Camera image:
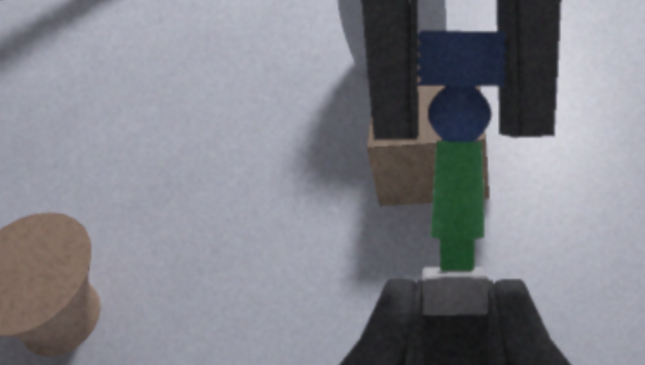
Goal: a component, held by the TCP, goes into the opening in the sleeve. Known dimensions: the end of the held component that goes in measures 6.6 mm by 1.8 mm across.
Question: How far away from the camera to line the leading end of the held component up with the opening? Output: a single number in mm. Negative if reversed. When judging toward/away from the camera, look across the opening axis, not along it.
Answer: 3.1

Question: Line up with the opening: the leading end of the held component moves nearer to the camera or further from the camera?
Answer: further

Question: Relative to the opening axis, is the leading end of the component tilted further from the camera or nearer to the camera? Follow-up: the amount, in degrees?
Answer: further, 2°

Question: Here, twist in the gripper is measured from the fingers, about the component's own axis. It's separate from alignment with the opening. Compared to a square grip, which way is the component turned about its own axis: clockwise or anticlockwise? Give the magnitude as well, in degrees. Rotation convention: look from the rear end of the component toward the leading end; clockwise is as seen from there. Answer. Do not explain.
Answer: 0°

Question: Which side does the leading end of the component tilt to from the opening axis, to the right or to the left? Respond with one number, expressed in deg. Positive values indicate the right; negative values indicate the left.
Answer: -1

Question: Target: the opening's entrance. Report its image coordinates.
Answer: [454, 271]

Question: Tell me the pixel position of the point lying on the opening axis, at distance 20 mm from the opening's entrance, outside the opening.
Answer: [454, 171]

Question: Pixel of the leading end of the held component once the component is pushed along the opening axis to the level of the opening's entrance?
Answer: [457, 276]

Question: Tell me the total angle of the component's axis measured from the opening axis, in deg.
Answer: 3°
